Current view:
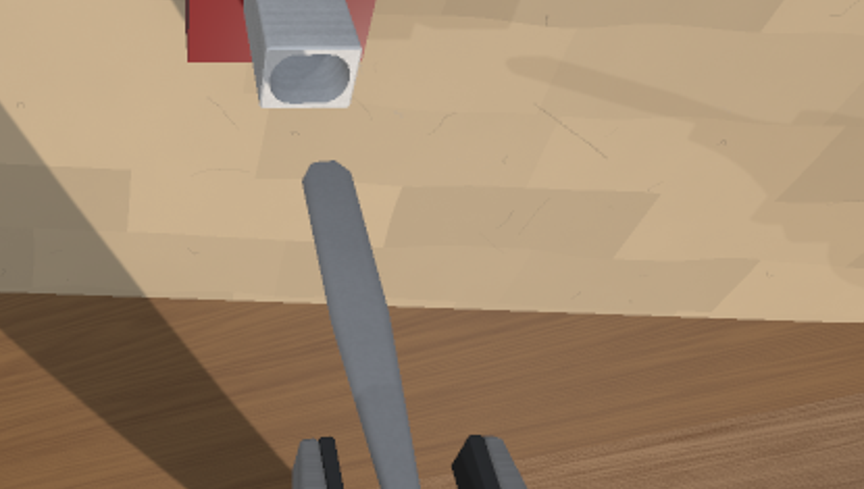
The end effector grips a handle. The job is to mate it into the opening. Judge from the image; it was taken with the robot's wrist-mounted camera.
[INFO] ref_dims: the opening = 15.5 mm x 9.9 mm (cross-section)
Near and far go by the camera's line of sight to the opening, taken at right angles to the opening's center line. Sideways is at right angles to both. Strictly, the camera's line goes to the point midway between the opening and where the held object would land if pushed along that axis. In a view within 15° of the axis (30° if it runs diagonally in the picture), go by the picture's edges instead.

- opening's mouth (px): (309, 79)
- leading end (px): (323, 166)
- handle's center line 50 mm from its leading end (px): (370, 361)
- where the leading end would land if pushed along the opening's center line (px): (315, 131)
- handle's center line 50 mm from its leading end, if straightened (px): (370, 362)
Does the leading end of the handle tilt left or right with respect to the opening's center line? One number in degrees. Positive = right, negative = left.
0
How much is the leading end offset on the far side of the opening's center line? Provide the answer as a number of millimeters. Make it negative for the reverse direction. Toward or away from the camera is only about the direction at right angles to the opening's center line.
12
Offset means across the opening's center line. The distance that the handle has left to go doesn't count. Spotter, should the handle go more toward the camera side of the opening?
Yes
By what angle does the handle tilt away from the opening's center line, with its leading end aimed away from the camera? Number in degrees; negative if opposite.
0
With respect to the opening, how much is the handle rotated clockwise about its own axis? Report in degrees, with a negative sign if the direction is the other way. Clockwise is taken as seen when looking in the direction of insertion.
-6
